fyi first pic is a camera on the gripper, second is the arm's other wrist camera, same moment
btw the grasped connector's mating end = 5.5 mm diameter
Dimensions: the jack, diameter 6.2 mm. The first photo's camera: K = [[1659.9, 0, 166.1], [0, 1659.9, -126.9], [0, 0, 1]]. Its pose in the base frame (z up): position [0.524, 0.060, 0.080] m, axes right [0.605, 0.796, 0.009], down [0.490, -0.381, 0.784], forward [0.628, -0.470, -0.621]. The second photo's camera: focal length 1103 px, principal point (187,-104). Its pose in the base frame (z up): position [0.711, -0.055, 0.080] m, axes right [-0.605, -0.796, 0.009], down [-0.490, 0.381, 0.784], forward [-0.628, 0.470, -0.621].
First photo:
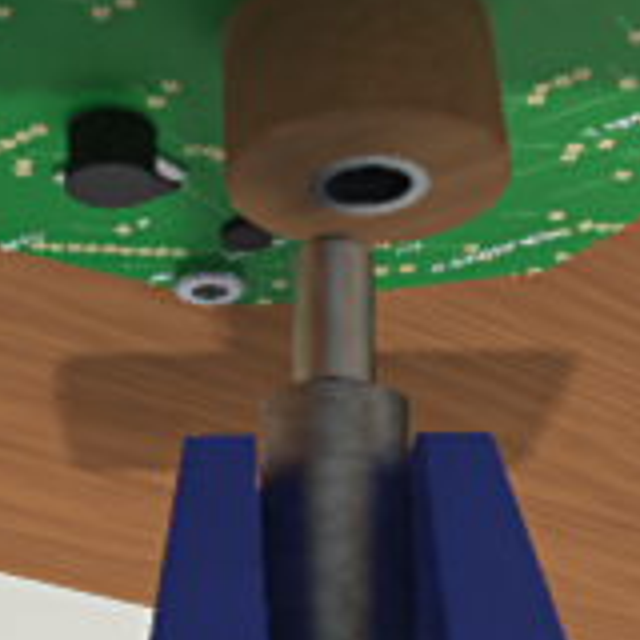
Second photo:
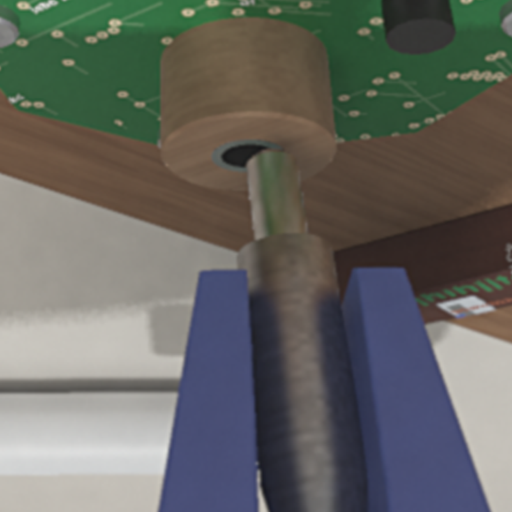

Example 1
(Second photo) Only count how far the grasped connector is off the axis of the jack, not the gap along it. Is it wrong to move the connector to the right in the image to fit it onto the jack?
Yes
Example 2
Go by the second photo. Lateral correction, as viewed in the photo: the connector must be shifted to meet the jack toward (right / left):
Left
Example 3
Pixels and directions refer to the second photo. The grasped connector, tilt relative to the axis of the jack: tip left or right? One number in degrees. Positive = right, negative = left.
-3.7
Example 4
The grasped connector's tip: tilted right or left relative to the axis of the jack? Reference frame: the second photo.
Left
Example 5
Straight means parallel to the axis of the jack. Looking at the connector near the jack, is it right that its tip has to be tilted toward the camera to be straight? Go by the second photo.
Yes
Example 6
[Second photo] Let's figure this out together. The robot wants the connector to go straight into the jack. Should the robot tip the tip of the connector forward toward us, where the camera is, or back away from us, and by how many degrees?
Forward toward us, 4.3 degrees.
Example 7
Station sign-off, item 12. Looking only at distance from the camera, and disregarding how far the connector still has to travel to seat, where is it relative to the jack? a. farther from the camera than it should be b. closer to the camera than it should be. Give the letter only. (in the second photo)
b
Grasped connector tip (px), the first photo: (334,243)
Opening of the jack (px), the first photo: (368,185)
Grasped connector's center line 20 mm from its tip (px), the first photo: (336,545)
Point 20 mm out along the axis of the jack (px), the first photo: (396,479)
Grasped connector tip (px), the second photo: (271,157)
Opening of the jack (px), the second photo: (248,155)
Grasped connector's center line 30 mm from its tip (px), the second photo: (311,457)
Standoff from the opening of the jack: 2.3 mm
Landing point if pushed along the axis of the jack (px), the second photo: (269,138)
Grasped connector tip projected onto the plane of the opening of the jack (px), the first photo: (332,214)
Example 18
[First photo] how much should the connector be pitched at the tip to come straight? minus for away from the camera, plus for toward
-4.1°
